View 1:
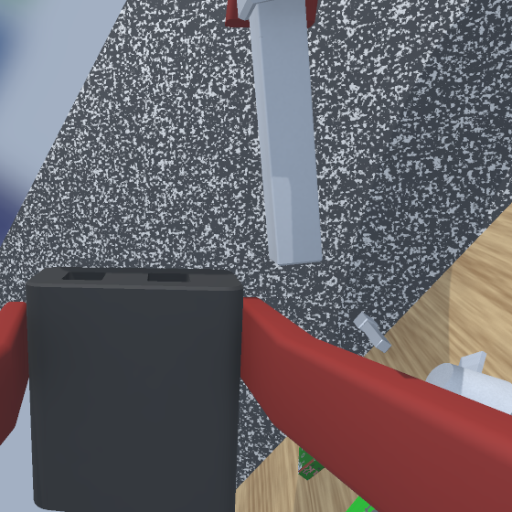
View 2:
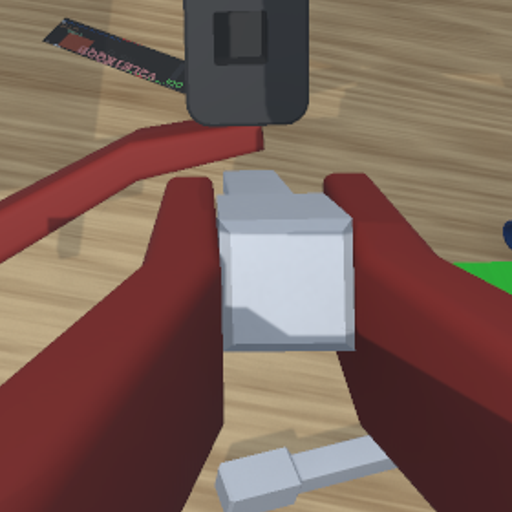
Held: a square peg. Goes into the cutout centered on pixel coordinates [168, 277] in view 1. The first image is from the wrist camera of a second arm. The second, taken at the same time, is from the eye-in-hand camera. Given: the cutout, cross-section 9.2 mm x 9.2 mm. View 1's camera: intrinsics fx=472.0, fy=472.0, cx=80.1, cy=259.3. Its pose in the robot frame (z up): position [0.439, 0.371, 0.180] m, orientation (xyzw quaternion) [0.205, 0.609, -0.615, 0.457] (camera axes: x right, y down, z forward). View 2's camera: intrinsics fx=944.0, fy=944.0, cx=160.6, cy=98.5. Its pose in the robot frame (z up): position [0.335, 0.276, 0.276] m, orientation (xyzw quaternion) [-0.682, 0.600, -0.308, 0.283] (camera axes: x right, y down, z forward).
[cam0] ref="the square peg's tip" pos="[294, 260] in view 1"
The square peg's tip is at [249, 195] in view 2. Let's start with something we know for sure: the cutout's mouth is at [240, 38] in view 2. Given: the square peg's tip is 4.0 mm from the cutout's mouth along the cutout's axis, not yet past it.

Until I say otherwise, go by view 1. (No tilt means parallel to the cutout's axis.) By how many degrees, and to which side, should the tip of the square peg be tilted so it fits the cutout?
7° to the left

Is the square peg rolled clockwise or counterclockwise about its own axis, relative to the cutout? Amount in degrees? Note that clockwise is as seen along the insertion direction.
0 deg

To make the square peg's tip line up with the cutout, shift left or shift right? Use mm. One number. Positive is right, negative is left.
-26.1

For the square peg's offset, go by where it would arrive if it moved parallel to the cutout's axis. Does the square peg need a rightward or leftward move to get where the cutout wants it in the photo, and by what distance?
Leftward, 26.1 mm
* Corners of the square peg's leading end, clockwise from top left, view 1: [271, 259], [308, 255], [320, 261], [279, 265]
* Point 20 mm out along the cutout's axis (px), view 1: [169, 186]
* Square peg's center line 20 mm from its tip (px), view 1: [287, 166]
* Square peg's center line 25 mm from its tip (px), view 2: [257, 215]
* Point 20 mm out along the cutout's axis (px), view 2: [247, 47]
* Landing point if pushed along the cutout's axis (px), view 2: [247, 190]
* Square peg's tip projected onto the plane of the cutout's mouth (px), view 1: [293, 278]
